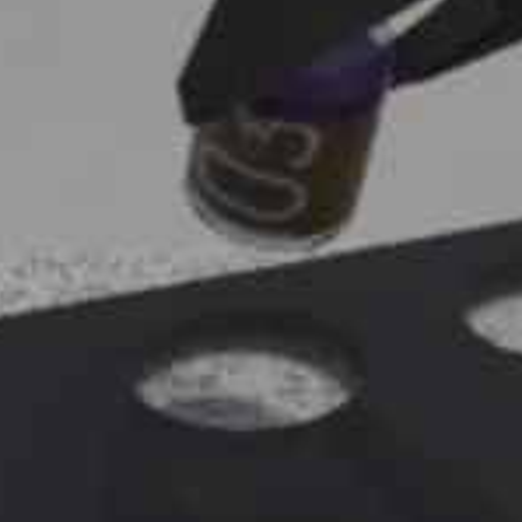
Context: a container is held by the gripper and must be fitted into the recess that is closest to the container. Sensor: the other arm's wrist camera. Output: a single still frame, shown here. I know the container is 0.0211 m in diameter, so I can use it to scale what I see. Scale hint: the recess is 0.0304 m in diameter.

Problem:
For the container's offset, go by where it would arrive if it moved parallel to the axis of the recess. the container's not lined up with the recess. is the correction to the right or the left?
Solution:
to the left
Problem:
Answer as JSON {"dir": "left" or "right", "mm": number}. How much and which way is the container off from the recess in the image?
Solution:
{"dir": "right", "mm": 2.6}
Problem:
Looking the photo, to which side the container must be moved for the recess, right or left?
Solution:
Left
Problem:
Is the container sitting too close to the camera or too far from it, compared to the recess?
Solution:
Too close
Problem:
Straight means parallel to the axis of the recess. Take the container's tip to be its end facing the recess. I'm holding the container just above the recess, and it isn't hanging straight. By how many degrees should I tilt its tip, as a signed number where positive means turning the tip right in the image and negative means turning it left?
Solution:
9°
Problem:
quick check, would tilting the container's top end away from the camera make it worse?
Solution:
no
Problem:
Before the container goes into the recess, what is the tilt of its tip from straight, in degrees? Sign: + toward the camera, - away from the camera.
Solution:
-15°
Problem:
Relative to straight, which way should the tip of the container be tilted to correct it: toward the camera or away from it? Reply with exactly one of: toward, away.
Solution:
toward
